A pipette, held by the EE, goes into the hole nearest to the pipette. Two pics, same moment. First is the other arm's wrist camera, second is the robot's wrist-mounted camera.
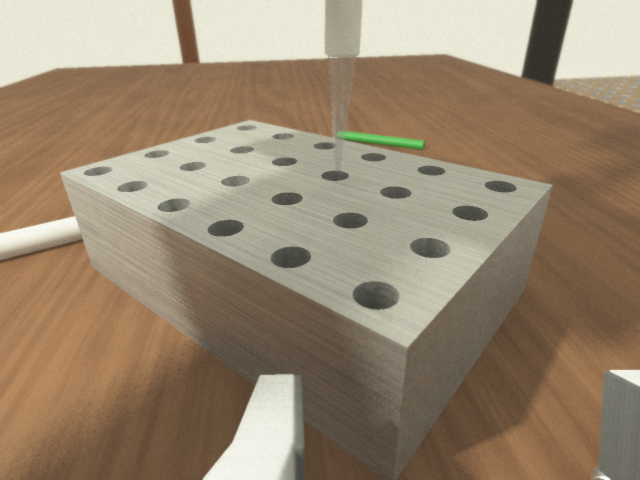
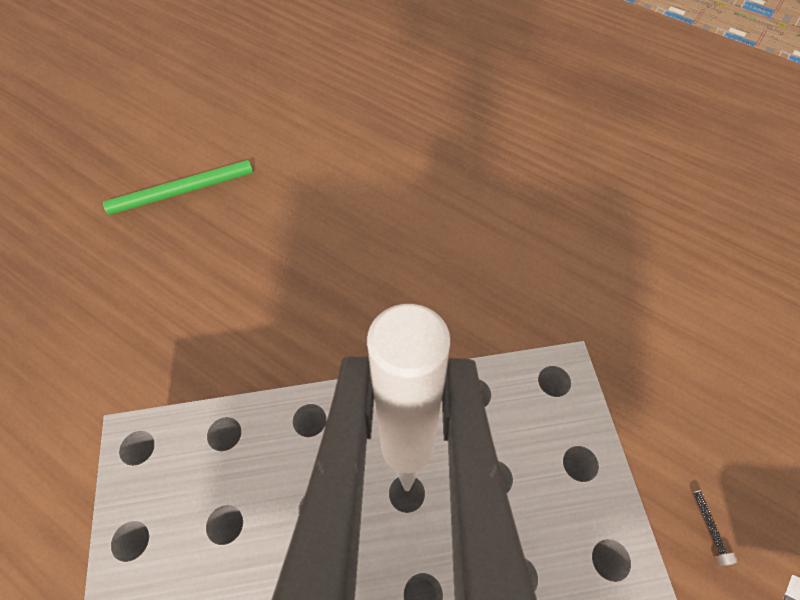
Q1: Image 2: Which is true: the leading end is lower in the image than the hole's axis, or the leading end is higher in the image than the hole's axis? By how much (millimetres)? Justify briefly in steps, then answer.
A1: Leading end at (407, 487), hole at (406, 493)
Gap along the axis ≈ 1.6 mm
Pushed straight in, it lands at (407, 488)
Its miss has a component of 4.7 px up in the image
Scale that way ≈ 3.11 px/mm
Offset = 4.7 / 3.11 = 1.5 mm
=> higher, 1.5 mm
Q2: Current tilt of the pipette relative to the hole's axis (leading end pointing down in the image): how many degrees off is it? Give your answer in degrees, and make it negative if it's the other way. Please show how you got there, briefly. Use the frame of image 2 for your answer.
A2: Leading end at (407, 487)
50 mm back along its center line: (407, 443)
If it were straight, that would be at (407, 452)
The difference has a component of 9.5 px up in the image
At about 3.96 px/mm, that's 9.5 / 3.96 = 2.4 mm
Its top leans asin(2.4 / 50) = 3° that way, so its leading end points down in the image
=> 3
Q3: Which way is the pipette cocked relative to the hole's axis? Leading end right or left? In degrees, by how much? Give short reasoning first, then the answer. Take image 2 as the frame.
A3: Leading end at (407, 487)
50 mm back along its center line: (407, 443)
If it were straight, that would be at (407, 452)
The difference has a component of 0.3 px left
At about 3.93 px/mm, that's 0.3 / 3.93 = 0.1 mm
Its top leans asin(0.1 / 50) = 0° that way
=> 0°
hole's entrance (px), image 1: (335, 175)
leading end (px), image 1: (337, 171)
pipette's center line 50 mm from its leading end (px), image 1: (342, 45)
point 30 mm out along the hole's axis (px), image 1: (334, 104)
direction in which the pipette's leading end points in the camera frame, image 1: [-0.02, 0.88, 0.47]
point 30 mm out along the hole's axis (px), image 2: (407, 475)
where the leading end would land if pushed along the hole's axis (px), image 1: (337, 174)
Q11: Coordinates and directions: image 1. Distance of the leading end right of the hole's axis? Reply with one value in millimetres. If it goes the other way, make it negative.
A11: 1.2
